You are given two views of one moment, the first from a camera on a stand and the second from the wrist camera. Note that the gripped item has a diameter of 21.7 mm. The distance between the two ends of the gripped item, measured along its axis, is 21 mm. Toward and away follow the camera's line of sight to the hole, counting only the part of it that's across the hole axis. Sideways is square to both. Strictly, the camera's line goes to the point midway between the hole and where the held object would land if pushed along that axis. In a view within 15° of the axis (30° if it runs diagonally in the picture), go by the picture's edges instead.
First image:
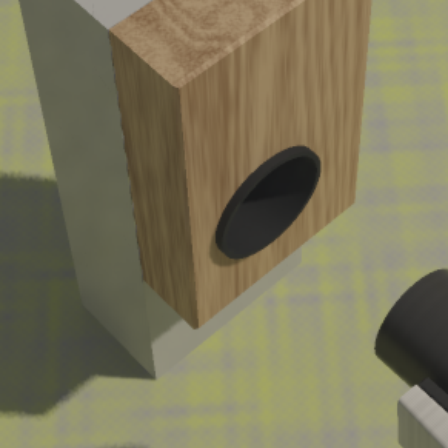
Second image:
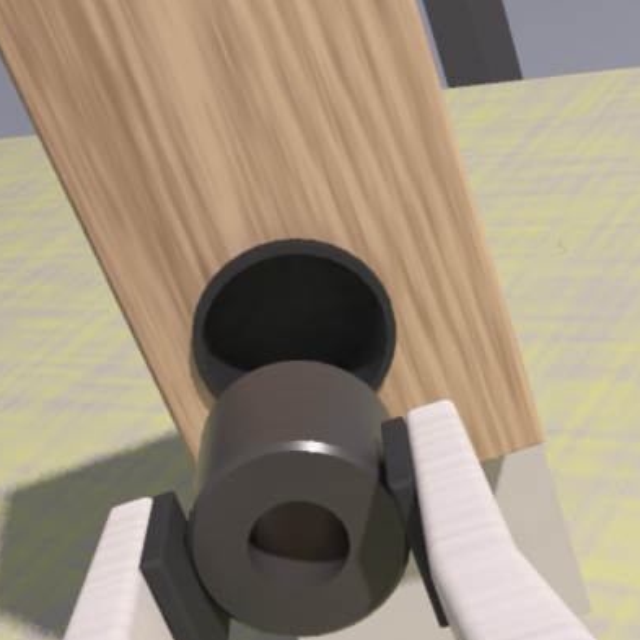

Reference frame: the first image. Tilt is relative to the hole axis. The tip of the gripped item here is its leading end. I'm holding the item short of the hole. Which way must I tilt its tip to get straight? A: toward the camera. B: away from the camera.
A
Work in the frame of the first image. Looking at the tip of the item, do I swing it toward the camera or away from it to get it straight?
Toward
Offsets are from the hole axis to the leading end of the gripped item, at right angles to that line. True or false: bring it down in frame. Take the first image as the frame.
True
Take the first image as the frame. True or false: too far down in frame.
False
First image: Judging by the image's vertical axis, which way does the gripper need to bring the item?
Down
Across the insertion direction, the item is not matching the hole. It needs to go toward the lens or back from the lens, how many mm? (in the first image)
Back from the lens, 6 mm.
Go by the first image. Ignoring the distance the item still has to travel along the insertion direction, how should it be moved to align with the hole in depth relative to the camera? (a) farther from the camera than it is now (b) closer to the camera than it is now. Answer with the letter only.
a
